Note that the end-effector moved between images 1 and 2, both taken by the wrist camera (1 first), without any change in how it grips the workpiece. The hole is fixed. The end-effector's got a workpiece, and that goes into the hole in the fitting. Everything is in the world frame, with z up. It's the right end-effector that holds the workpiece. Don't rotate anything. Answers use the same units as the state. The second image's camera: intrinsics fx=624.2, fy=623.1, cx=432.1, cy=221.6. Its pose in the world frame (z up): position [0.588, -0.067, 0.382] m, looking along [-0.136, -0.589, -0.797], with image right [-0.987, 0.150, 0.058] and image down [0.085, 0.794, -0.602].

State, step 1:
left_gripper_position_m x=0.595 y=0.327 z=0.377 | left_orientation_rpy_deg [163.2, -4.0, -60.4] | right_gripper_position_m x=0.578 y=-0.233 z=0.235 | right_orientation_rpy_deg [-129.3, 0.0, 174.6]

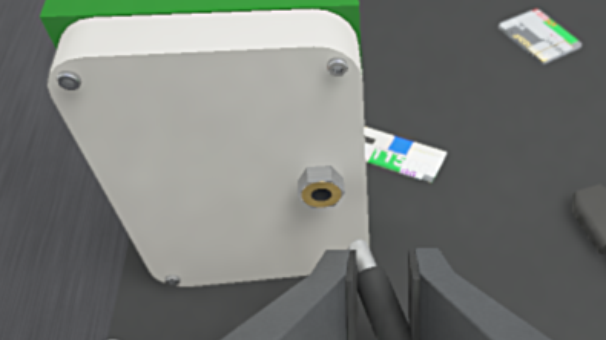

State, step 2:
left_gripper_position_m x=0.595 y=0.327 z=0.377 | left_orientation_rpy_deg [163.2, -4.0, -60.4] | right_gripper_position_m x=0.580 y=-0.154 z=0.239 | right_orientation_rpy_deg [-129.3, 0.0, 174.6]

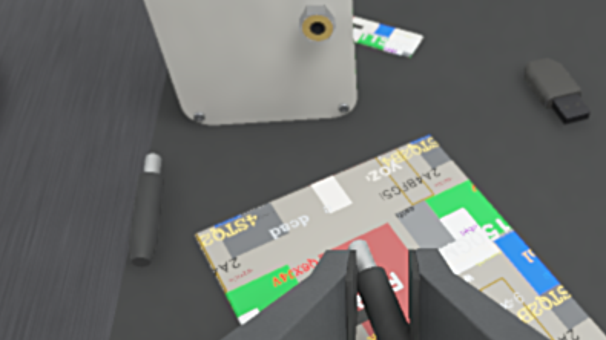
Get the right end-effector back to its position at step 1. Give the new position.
x=0.578 y=-0.233 z=0.235
